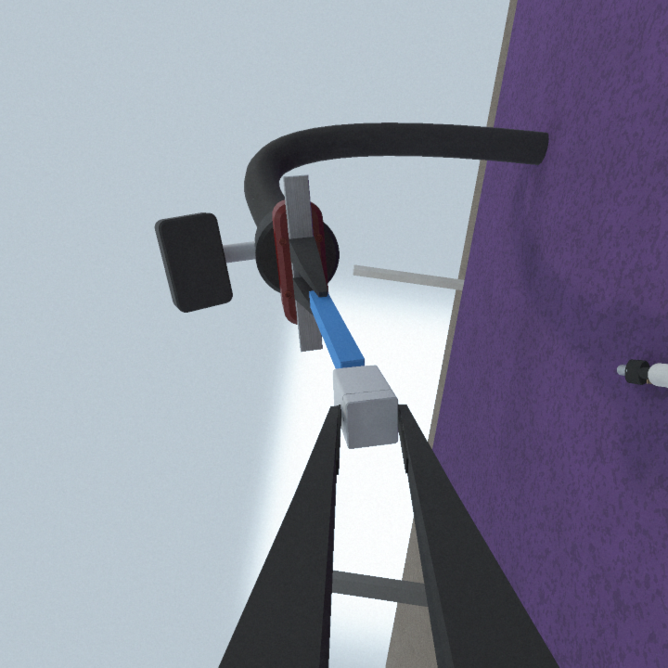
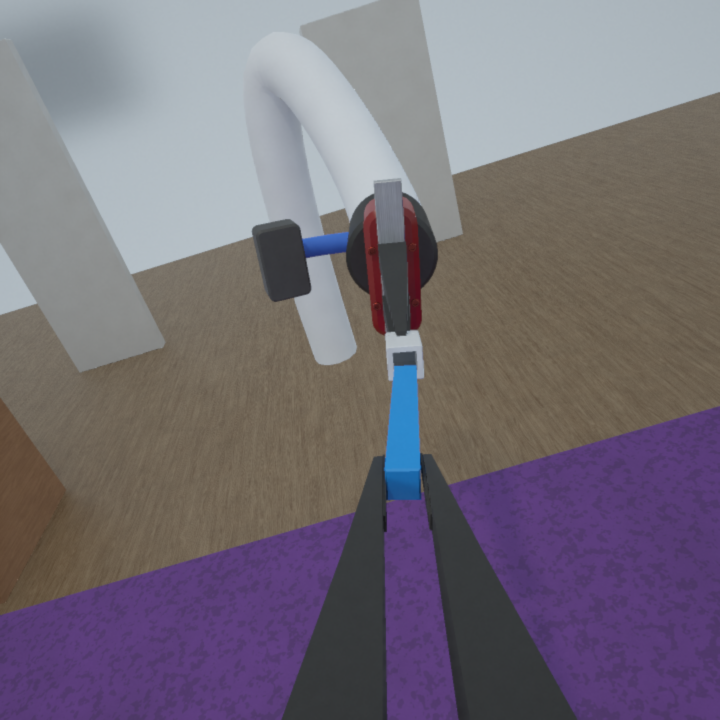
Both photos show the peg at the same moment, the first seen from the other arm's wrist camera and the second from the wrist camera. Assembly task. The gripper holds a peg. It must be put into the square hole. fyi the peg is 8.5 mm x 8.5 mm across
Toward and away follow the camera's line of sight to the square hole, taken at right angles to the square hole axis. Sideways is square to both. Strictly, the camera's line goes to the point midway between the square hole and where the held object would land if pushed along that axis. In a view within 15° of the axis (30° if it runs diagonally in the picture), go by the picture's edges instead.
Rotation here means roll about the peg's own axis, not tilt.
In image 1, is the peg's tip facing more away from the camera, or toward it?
toward
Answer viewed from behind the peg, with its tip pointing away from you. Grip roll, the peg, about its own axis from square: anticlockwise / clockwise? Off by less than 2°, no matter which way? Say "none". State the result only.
none
